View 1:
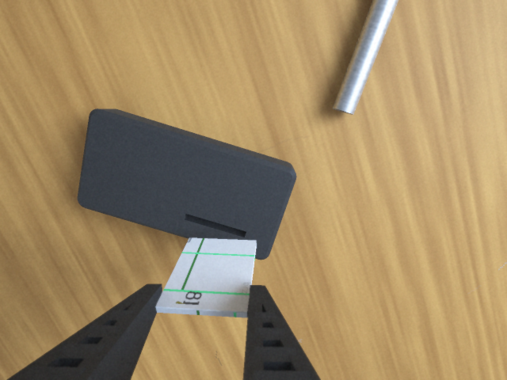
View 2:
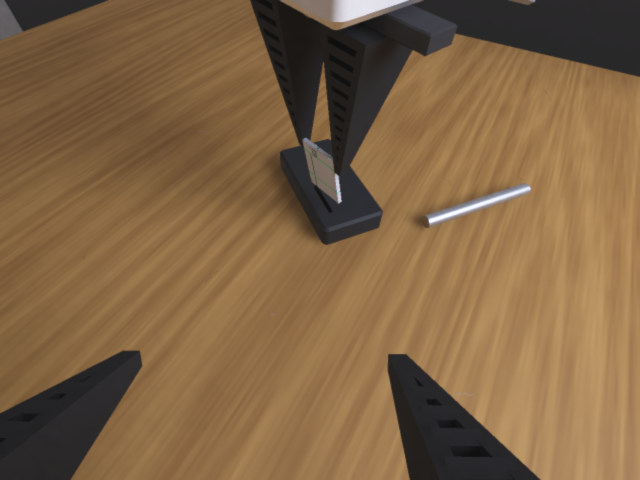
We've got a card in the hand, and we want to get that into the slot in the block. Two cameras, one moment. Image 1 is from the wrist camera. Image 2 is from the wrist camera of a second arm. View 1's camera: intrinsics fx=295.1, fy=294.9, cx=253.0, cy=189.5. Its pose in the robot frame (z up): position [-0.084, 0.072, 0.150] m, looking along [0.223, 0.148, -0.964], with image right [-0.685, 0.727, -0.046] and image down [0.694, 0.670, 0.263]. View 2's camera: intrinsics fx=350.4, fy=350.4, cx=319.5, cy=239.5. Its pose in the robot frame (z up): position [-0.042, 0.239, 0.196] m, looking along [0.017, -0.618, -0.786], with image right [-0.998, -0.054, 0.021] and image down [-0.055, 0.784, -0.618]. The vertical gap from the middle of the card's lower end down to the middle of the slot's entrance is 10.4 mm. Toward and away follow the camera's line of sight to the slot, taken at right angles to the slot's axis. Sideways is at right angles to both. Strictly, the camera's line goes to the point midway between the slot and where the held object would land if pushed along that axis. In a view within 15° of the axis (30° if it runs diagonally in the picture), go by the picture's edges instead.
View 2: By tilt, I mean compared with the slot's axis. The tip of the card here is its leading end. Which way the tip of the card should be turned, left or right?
It should be turned to the left.
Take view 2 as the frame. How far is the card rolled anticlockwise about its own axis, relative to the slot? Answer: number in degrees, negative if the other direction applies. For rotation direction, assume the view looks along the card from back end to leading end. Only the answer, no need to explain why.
17
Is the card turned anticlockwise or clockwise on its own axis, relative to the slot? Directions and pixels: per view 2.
anticlockwise
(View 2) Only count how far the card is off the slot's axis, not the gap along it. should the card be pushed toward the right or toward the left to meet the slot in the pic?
toward the left
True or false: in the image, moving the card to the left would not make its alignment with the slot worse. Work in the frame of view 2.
True
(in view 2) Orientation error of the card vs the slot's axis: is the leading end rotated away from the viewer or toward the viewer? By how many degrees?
away, 5°
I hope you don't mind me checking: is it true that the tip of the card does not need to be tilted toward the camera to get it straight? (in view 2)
No
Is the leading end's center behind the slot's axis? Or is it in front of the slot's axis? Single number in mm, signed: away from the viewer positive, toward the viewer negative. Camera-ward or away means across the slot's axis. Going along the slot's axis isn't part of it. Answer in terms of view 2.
-4.3
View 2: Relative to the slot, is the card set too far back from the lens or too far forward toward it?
Too far forward toward the lens, 4.3 mm.
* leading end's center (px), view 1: [222, 241]
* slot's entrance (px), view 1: [215, 225]
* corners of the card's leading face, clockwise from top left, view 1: [189, 237], [256, 240], [256, 245], [190, 242]
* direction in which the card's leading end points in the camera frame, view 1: [0.08, -0.42, 0.90]
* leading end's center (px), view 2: [326, 191]
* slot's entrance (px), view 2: [322, 198]
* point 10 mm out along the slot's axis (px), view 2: [323, 186]
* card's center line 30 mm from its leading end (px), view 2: [319, 152]
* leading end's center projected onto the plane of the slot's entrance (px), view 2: [325, 203]
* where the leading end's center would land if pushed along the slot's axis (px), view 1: [226, 229]
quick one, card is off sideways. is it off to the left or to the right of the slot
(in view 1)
to the right
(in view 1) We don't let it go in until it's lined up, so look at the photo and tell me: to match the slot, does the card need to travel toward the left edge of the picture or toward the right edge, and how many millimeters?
Toward the left edge, 4.7 mm
